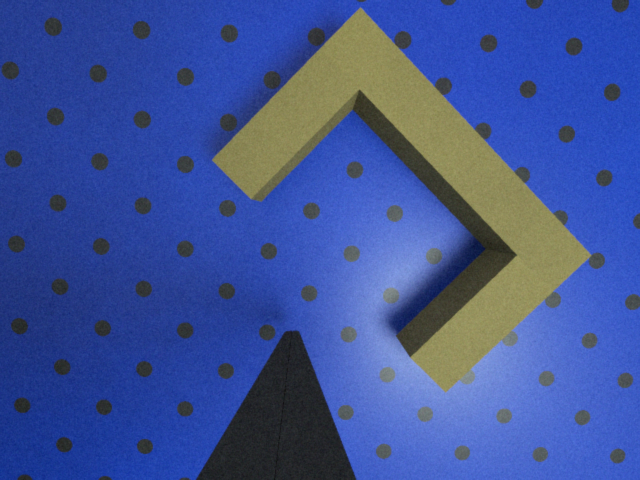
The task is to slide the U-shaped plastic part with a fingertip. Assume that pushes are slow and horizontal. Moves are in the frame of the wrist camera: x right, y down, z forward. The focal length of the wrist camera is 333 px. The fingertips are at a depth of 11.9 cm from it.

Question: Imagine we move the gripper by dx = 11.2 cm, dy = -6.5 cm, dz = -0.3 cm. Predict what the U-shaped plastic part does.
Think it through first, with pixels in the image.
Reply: The push goes from [292, 334] to [612, 151].
In the image, it goes mostly right.
The center of mass is at [415, 191].
The push's line passes below the center of mass.
Pushing right, below the center of mass, turns it counterclockwise.
Answer: It slides, and turns counterclockwise by about 35° (seen from above).
